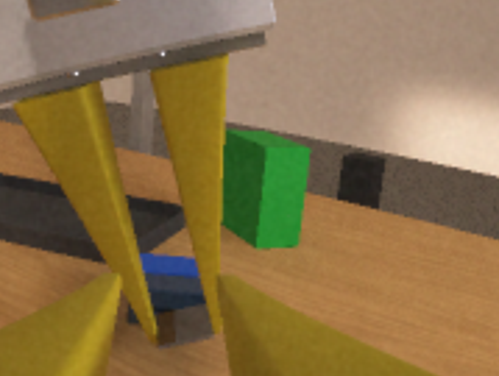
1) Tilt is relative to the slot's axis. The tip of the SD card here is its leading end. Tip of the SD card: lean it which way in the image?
Right

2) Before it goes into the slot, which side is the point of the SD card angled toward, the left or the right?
It's angled toward the left.

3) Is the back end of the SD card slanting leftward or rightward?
It slants rightward.

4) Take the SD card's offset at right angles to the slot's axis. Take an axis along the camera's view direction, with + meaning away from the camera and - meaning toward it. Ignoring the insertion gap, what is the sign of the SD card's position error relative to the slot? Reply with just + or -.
-

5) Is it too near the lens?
Yes

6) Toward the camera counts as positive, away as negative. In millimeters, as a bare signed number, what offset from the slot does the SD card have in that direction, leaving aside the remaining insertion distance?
2.6

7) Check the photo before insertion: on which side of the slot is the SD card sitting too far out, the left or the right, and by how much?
The right, 4.2 mm

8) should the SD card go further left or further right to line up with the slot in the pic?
further left

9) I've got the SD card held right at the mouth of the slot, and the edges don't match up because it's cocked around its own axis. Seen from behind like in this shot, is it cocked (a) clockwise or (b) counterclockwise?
b

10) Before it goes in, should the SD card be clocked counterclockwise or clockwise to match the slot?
clockwise

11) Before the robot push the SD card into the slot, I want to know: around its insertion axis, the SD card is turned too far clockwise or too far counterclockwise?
Too far counterclockwise
